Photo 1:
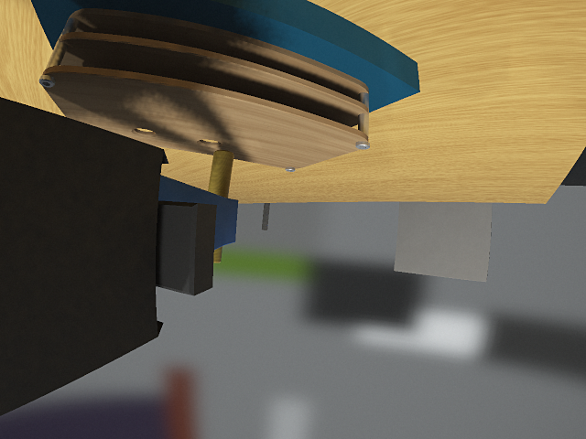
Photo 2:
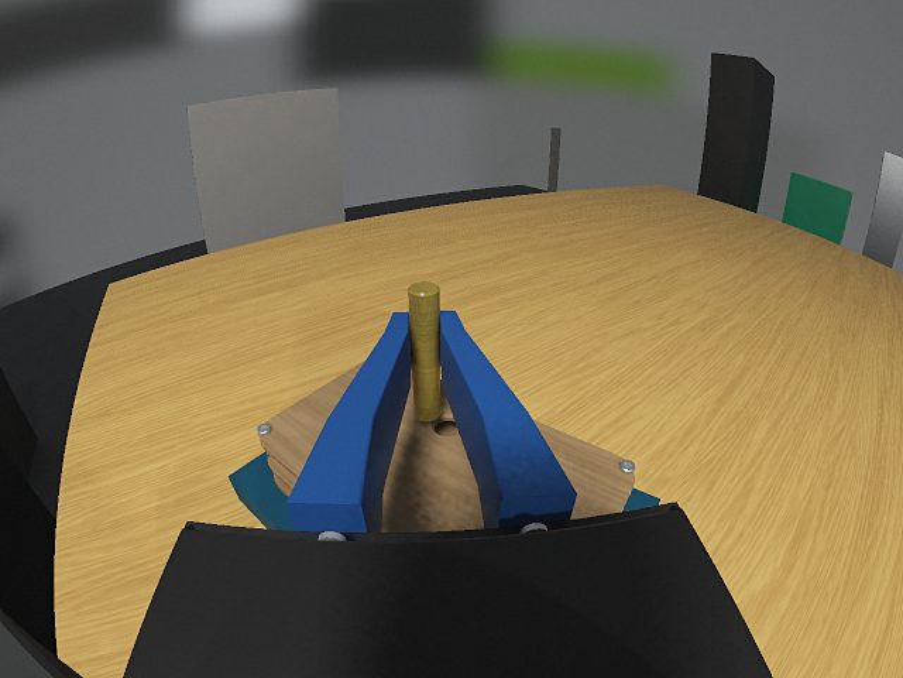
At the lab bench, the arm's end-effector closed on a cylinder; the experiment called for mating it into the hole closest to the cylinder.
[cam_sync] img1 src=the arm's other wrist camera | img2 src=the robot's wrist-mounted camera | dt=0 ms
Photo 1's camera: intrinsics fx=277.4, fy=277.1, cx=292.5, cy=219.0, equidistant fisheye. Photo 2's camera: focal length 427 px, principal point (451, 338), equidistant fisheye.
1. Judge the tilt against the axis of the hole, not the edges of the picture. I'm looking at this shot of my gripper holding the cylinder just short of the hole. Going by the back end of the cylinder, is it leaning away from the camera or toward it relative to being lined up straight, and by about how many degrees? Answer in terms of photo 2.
Toward the camera, 1.8°

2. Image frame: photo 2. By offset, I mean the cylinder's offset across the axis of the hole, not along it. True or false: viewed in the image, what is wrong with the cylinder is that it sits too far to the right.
False

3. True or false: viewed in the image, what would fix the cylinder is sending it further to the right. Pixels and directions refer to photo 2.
True

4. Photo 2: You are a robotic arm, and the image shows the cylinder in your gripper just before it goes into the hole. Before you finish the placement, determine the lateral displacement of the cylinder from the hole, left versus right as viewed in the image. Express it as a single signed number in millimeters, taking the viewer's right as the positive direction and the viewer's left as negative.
-8.3 mm

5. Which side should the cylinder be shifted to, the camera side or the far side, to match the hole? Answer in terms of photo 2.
The camera side, 2.0 mm.
